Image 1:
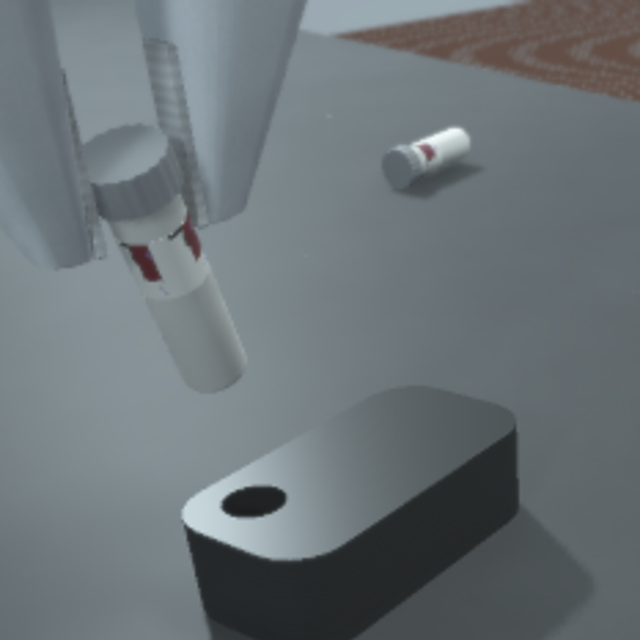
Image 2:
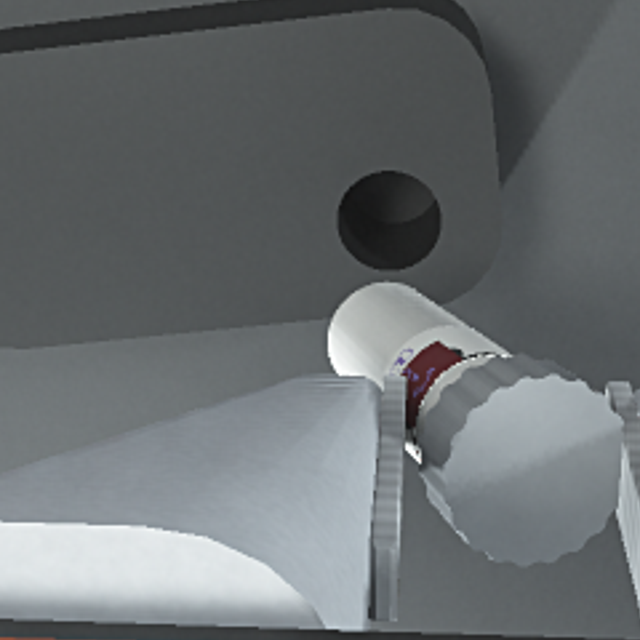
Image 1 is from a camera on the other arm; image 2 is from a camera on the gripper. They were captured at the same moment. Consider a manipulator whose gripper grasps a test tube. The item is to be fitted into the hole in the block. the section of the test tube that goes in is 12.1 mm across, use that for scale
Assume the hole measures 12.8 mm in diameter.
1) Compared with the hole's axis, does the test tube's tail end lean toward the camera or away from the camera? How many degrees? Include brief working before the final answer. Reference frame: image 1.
If it were straight, the test tube would be seen about 68° from end-on
It's seen about 52° from end-on
Its tail end leans 68 - 52 = 16° toward the camera, so its tip points away from the camera
=> toward, 16°
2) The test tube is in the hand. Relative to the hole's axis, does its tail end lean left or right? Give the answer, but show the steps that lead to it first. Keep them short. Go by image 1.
Tip at x=215, y=371
30 mm back along its center line: x=153, y=229
If it were straight, that would be at x=182, y=199
The difference has a component of 33.6 px left
At about 6.31 px/mm, that's 33.6 / 6.31 = 5.3 mm
Its tail end leans asin(5.3 / 30) = 10° that way, so its tip points right
=> left
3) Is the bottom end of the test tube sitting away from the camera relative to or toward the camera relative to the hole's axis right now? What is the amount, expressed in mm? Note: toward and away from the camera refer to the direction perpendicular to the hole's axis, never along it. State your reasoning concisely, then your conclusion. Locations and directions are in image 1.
Image 1: tip at x=215, y=371, hole at x=254, y=501
Image 2: tip at x=381, y=336, hole at x=389, y=221
Let g be the gap along the axis, d the offset away from image 1's camera, and s the offset to the right in image 1
s ≈ -2.4 mm
In image 1 it looks 24.0 mm out along the axis: 0.88 g + 0.47 d = 24.0
In image 2 it looks 12.1 mm out along the axis: 0.31 g + 0.85 d - 0.43 s = 12.1
Solving: g = 25.2 mm, d = 3.8 mm
=> away, 3.8 mm
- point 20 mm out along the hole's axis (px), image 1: x=236, y=404
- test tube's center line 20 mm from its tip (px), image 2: x=440, y=387
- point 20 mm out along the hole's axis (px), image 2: x=383, y=279
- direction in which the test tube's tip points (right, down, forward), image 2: [-0.28, -0.25, 0.93]
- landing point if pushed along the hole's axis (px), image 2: x=389, y=256
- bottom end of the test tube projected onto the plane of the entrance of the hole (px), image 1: x=239, y=494
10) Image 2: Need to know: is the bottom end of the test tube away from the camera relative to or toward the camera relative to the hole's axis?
away
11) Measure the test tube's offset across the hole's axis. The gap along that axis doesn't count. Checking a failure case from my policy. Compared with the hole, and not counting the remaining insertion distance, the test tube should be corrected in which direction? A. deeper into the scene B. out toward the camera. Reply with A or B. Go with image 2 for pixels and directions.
B
